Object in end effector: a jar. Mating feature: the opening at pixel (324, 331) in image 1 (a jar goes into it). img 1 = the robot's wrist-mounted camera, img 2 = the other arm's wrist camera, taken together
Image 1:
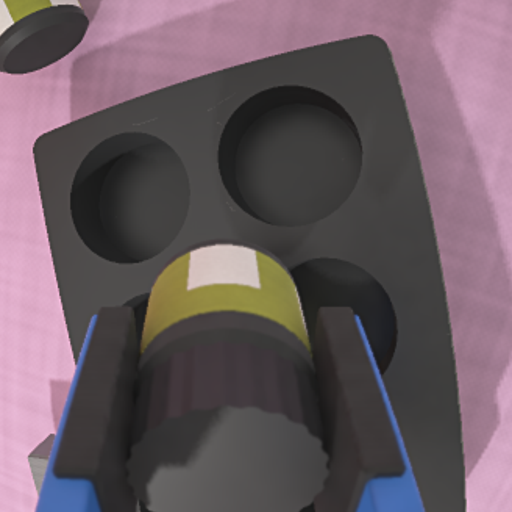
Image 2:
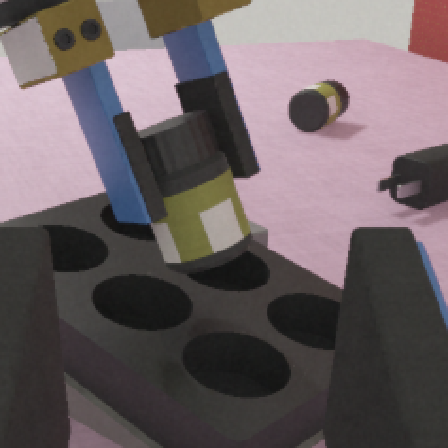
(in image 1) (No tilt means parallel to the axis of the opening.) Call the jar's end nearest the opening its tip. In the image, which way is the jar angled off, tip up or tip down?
Tip up
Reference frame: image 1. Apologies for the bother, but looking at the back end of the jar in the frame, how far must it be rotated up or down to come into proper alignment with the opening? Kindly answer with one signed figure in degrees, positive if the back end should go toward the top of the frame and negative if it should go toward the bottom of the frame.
+27°
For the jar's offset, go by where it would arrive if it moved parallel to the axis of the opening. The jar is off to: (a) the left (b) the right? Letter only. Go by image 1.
a
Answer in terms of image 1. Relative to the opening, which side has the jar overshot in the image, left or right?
Left
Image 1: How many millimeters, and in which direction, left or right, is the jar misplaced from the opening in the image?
18.4 mm, left
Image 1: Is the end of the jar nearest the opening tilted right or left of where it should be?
left
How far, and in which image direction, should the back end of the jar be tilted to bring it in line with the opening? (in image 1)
15° to the left
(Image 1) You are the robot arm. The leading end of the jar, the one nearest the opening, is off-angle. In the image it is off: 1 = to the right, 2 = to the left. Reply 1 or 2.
2
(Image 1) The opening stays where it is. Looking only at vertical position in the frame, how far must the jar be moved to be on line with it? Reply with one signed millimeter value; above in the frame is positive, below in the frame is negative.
-7.9 mm
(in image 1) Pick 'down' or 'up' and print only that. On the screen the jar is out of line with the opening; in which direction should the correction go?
down
